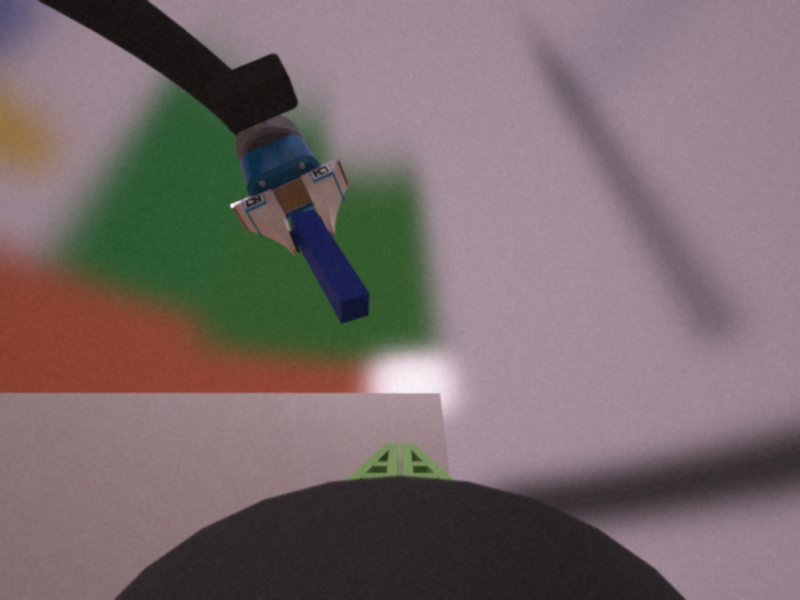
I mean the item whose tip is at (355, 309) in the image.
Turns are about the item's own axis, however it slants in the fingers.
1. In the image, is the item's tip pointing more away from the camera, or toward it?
toward
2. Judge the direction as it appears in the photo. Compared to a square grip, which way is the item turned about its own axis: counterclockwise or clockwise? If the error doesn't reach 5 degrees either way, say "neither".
clockwise
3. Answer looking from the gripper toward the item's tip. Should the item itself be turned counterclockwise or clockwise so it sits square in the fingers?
clockwise
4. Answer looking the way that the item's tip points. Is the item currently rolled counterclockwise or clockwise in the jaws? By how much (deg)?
counterclockwise, 18.2 degrees
